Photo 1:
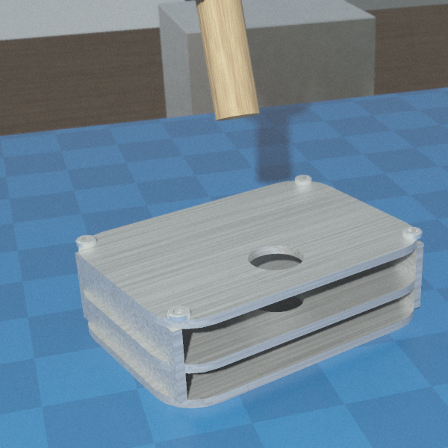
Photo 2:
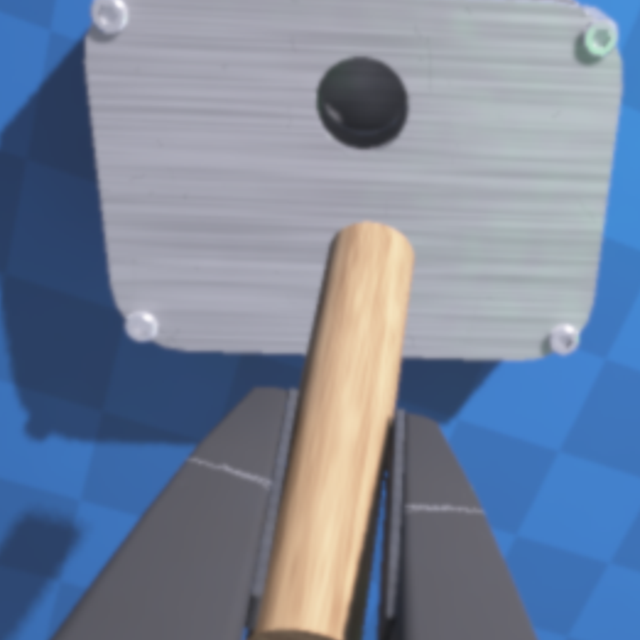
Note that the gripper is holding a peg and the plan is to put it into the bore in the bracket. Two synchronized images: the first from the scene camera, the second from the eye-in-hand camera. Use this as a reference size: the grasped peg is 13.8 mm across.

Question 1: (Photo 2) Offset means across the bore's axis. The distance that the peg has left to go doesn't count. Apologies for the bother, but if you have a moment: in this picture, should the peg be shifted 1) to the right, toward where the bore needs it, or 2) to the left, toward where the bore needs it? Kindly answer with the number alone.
2

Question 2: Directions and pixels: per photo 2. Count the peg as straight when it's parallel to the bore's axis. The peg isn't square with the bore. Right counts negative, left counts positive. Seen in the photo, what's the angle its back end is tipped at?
6°

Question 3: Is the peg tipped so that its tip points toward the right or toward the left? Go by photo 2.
Its tip points toward the right.

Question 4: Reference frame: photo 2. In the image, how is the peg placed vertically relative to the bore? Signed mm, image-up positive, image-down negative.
-14.4 mm

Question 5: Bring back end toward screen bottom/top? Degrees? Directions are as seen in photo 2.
Toward screen top, 22°

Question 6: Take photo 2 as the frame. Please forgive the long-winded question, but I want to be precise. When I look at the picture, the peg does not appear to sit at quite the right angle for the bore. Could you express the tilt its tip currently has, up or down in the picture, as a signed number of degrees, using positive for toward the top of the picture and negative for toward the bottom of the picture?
+22°

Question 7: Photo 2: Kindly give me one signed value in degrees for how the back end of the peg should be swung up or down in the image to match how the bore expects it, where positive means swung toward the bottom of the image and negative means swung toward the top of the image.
-22°
